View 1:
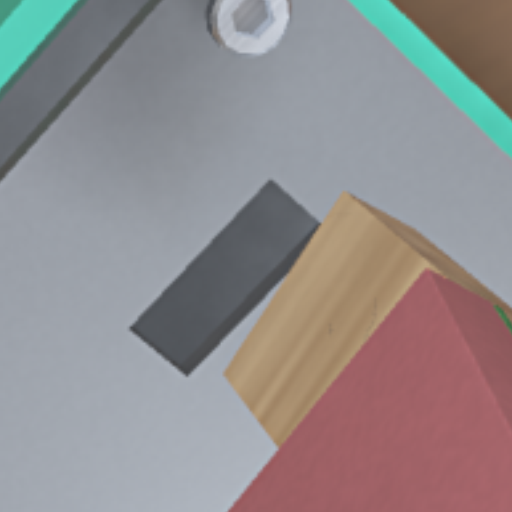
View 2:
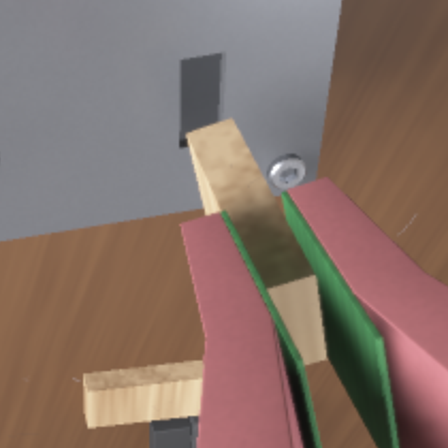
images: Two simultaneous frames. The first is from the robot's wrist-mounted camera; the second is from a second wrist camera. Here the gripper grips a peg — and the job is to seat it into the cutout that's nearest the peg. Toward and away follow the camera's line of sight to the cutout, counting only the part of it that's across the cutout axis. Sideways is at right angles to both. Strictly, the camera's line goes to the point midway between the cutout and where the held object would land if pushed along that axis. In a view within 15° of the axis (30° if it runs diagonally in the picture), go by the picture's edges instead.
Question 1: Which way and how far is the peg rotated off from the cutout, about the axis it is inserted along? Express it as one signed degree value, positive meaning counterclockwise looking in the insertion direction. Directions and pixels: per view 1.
+12.0°
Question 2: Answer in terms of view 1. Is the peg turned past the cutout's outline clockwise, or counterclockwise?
counterclockwise
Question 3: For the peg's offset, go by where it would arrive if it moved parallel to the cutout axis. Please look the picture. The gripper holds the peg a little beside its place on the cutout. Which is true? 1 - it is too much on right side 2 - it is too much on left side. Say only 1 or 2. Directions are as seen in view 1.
1
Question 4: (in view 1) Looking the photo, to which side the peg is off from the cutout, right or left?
Right
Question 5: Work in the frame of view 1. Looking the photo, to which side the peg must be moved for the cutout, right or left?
Left
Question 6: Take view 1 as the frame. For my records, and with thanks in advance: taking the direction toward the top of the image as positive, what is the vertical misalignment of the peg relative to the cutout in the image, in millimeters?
+3 mm
